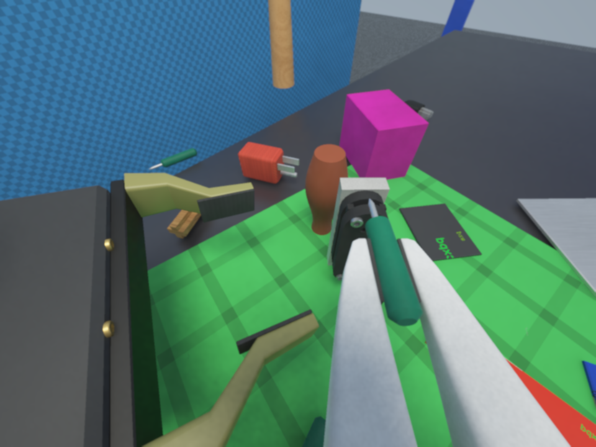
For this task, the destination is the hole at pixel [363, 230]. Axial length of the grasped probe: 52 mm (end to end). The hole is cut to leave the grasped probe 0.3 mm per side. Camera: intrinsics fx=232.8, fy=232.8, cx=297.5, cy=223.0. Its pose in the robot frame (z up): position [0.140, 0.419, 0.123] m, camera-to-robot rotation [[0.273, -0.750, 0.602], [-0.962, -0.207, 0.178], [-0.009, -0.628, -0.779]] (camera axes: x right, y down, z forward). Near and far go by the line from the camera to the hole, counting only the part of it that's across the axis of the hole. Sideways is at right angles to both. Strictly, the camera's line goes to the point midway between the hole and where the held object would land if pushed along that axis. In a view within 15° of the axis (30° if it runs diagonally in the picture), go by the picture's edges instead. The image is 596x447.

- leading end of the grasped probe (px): x=369, y=198
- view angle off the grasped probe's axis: 41 degrees
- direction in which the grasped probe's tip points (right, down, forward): [0.03, -0.70, 0.71]
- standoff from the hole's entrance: 0.2 mm
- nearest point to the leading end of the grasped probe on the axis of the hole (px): x=363, y=230
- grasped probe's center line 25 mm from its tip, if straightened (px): x=382, y=248
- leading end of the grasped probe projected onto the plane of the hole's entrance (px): x=369, y=198
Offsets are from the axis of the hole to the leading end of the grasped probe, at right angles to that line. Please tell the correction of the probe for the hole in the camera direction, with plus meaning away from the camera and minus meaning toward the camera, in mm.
+21.6 mm
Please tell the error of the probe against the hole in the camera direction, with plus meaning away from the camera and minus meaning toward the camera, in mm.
-21.6 mm
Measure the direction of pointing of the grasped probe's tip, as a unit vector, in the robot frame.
[0.96, 0.24, -0.11]
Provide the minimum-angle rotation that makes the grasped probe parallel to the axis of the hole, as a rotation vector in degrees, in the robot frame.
[2, -6, 1]
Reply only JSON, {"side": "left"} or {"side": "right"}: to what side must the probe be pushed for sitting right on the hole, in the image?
{"side": "left"}
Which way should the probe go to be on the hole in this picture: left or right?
left
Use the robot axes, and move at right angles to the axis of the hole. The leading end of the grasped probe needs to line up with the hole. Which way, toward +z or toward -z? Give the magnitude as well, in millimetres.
22.2 mm -z
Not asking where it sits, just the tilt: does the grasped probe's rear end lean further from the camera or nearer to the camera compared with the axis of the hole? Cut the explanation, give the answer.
nearer
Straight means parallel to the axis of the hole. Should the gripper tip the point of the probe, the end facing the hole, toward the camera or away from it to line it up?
Toward the camera
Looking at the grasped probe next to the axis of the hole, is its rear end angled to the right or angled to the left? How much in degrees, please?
1 degree right
